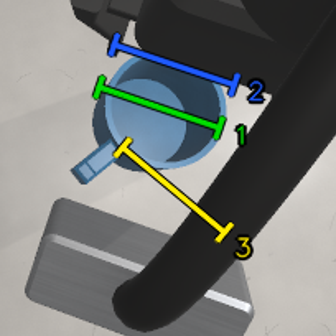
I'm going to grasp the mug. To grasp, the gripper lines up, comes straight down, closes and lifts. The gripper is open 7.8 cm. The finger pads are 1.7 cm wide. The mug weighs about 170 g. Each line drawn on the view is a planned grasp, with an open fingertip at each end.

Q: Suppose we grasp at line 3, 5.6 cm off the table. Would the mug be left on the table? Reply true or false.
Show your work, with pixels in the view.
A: Open fingertips: [122, 147] and [224, 232]
Way in: a finger hits the mug at [128, 145].
Answer: true
